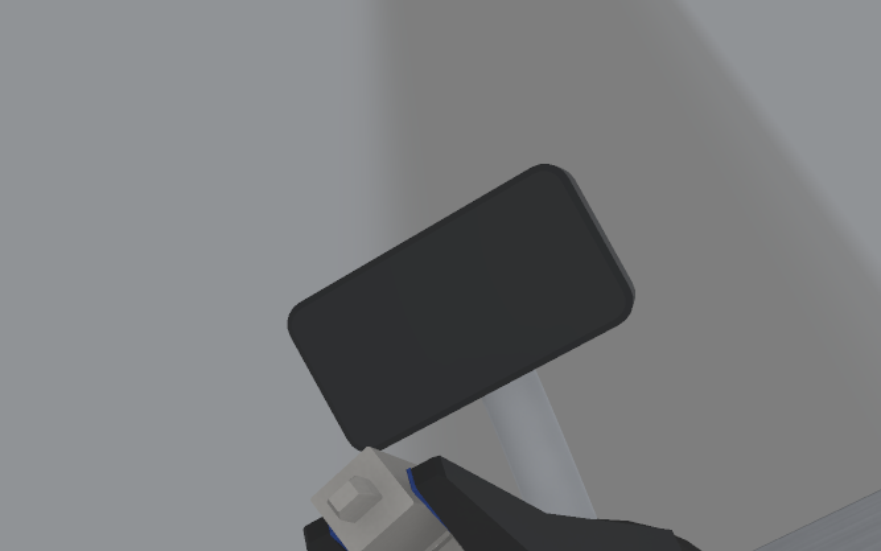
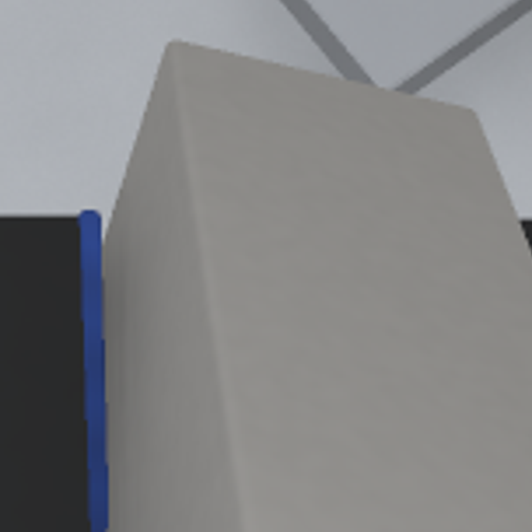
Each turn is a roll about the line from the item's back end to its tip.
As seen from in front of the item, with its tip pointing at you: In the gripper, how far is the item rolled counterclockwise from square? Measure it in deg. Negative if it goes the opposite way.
14
